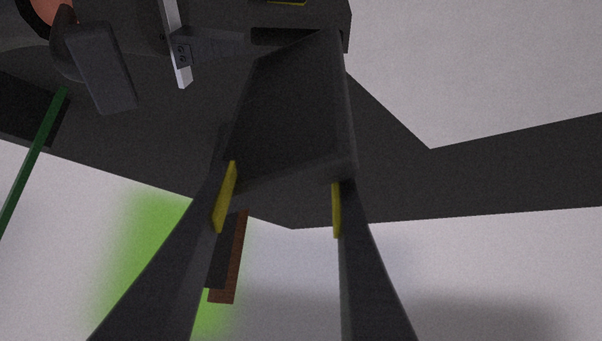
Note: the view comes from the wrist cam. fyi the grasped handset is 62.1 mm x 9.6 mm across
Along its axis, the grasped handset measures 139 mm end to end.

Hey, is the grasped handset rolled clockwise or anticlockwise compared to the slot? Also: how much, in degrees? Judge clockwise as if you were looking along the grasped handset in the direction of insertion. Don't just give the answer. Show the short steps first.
Across its tip, its midline runs from (258, 64) to (337, 30)
Matched to the slot, that would run from (252, 46) to (339, 49)
So it's rolled about 26° anticlockwise
Answer: 26° anticlockwise
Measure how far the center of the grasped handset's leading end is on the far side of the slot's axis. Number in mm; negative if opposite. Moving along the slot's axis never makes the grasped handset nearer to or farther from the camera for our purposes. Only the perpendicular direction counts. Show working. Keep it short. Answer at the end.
Tip at (296, 48), slot at (296, 37)
Gap along the axis ≈ 10.8 mm
Pushed straight in, it lands at (296, 42)
Its miss has a component of 4.6 px further from the camera
Scale that way ≈ 1.42 px/mm
Offset = 4.6 / 1.42 = 3.2 mm
Answer: 3.2
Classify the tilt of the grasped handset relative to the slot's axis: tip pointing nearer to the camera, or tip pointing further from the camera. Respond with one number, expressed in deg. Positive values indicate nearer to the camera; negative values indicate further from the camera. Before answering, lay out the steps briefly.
If it were straight, the grasped handset would be seen about 21° from end-on
It's seen about 21° from end-on
Its rear end leans 21 - 21 = 0°
Answer: 0
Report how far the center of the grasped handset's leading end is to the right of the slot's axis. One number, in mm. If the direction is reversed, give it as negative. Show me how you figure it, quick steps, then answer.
Tip at (296, 48), slot at (296, 37)
Gap along the axis ≈ 10.8 mm
Pushed straight in, it lands at (296, 42)
Its miss has a component of 0.7 px to the right
Scale that way ≈ 1.42 px/mm
Offset = 0.7 / 1.42 = 0.5 mm
Answer: 0.5
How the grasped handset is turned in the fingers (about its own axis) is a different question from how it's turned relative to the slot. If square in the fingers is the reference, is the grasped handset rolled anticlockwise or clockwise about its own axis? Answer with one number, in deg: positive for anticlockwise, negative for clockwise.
26
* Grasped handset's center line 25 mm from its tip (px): (293, 63)
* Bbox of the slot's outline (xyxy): [249, 26, 344, 48]
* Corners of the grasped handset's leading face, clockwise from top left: (255, 60), (335, 24), (339, 35), (260, 69)
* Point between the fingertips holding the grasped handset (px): (283, 170)
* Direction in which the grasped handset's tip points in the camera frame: [0.04, -0.65, 0.76]
